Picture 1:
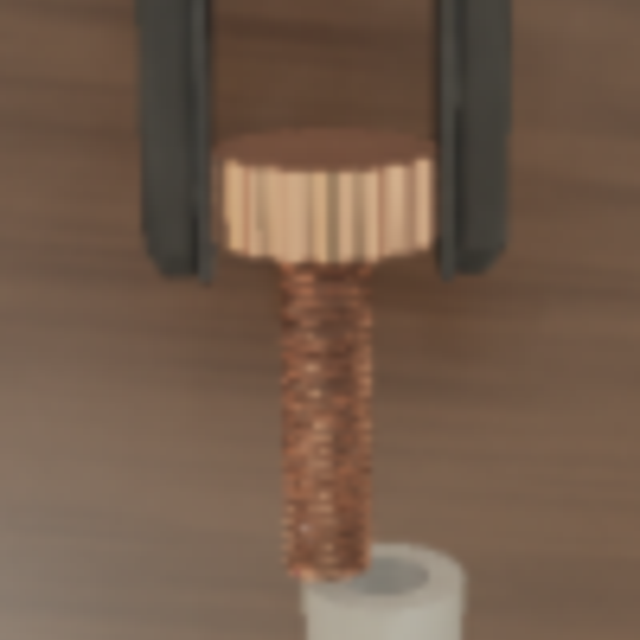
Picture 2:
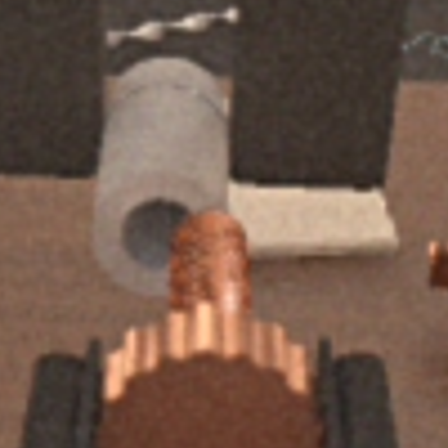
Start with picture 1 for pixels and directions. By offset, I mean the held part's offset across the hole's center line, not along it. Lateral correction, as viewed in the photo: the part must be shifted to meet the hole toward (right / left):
Right

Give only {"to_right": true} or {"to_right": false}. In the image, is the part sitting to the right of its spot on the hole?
{"to_right": false}

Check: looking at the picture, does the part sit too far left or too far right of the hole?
Too far left
